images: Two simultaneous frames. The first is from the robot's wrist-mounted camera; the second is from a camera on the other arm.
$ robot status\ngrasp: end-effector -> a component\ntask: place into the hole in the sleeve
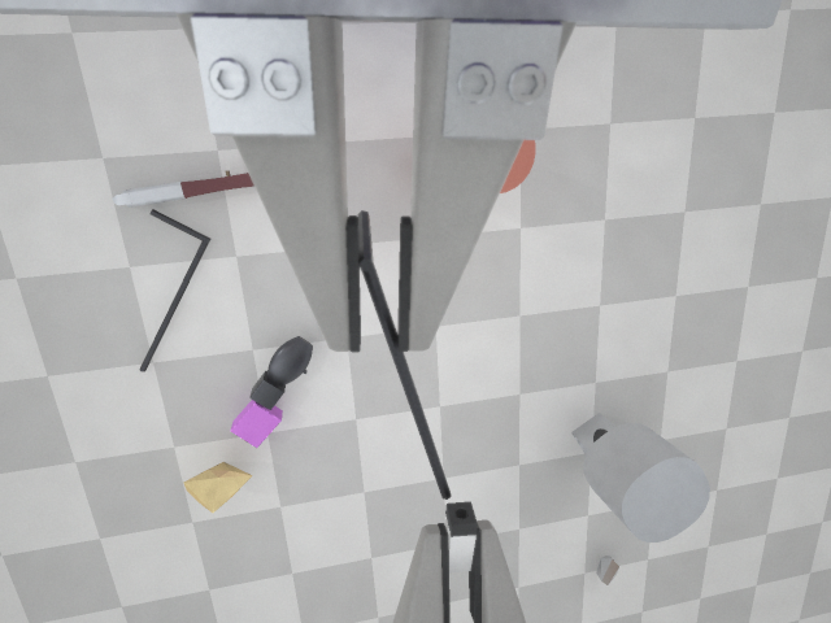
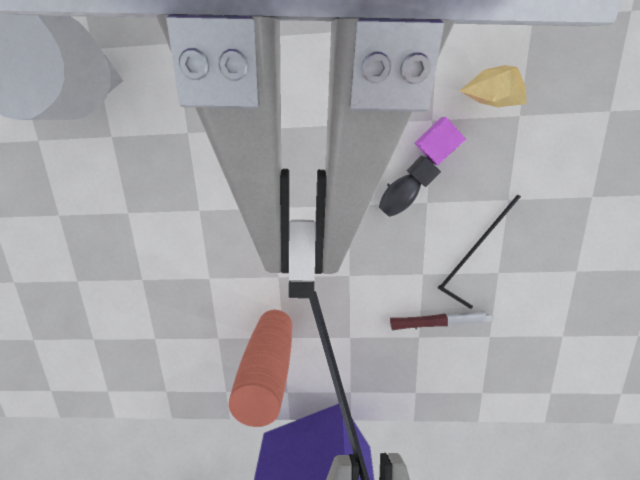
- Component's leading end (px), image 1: [446, 495]
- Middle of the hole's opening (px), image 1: [461, 513]
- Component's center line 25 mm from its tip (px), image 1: [428, 442]
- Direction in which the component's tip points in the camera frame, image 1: [0.27, 0.81, 0.53]
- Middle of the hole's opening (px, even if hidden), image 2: [301, 295]
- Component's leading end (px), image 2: [311, 292]
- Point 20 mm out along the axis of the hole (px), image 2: [300, 356]
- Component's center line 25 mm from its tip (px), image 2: [331, 362]
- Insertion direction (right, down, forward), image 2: [0.02, -0.99, -0.10]
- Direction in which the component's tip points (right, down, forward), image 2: [-0.27, -0.96, -0.08]
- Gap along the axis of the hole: 0 mm
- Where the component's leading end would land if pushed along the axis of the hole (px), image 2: [311, 291]
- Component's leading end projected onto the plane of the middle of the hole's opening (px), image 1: [446, 496]
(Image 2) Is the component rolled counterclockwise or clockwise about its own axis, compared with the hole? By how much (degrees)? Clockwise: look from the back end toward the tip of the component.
Hard to tell from this view: probably between 24° clockwise and 8° counterclockwise. I'd look again from closer, or from another side.
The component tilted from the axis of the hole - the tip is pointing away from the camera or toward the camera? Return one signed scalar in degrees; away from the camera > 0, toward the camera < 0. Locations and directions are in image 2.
+1
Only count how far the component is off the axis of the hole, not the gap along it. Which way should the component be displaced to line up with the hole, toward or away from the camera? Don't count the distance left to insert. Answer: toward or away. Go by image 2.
toward
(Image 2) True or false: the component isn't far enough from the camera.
False
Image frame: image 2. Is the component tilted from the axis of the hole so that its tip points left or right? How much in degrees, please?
17° left
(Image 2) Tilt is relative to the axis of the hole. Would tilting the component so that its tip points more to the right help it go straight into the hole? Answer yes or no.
yes
